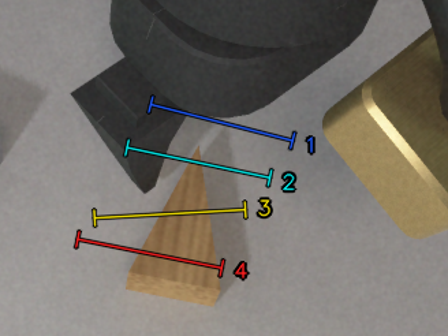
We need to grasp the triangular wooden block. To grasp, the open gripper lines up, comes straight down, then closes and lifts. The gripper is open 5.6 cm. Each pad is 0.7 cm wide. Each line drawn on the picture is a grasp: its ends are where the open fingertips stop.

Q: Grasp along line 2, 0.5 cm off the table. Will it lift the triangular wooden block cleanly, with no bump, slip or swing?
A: Yes
